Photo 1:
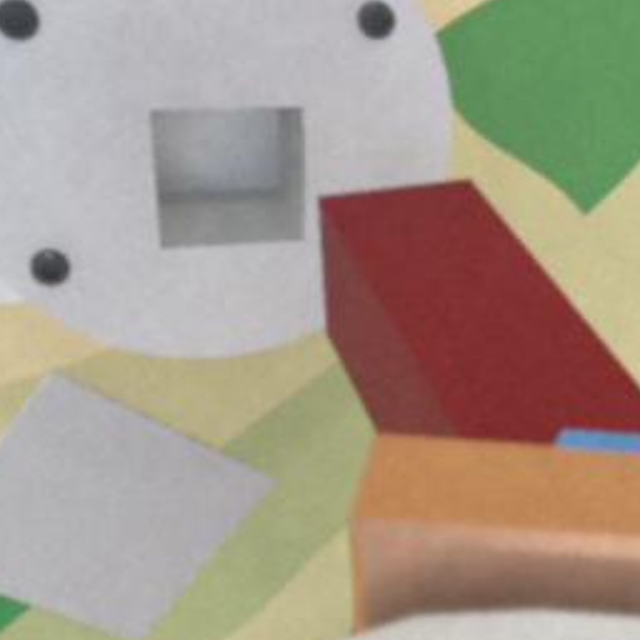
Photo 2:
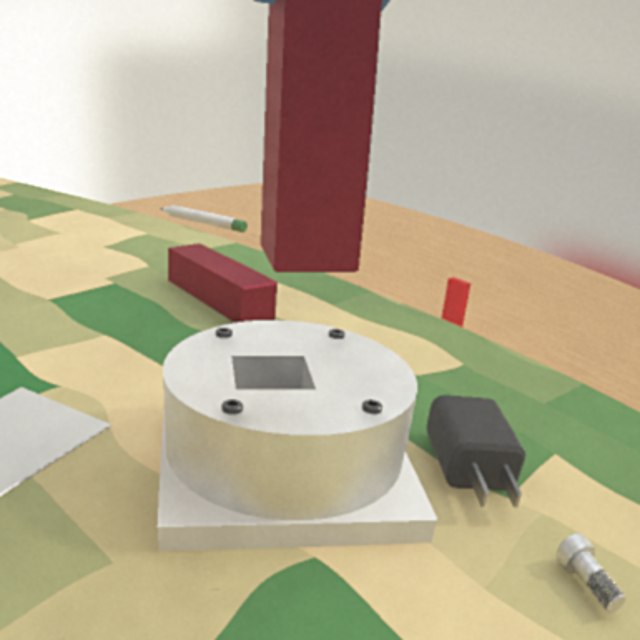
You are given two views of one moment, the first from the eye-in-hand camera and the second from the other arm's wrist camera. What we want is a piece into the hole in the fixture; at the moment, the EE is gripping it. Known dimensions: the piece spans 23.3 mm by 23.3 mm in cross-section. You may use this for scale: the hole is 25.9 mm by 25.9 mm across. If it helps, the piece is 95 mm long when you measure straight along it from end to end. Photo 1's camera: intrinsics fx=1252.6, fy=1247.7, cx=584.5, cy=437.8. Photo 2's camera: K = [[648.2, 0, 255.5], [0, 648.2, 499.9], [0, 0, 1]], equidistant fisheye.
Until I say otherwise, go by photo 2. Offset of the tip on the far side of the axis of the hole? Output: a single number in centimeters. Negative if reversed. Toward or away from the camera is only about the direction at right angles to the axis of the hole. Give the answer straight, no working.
-1.6
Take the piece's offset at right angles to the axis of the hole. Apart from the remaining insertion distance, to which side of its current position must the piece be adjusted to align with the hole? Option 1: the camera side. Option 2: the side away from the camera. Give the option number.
2
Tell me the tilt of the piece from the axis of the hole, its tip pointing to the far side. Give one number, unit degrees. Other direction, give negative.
2
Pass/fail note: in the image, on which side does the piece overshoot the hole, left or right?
Right
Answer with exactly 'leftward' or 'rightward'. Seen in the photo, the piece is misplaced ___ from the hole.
rightward
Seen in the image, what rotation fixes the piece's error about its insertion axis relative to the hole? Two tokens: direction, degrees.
clockwise 3
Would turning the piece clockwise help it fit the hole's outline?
Yes.
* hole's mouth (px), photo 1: (231, 178)
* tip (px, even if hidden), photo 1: (395, 253)
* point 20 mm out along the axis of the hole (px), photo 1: (251, 226)
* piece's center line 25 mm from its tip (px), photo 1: (447, 335)
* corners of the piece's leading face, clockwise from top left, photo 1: (322, 198), (461, 182), (460, 303), (330, 323)
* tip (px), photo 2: (307, 260)
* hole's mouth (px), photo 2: (272, 371)
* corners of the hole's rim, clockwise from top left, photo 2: (231, 355), (304, 355), (316, 389), (235, 389)
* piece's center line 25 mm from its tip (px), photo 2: (312, 174)
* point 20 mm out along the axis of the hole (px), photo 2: (275, 316)
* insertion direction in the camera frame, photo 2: [-0.04, 0.79, 0.61]
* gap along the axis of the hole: 4.5 cm
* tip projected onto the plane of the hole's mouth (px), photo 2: (296, 396)
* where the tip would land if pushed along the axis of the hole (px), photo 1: (330, 144)
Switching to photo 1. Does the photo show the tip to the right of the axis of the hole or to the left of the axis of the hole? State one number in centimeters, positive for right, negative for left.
1.8
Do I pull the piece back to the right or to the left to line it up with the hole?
left
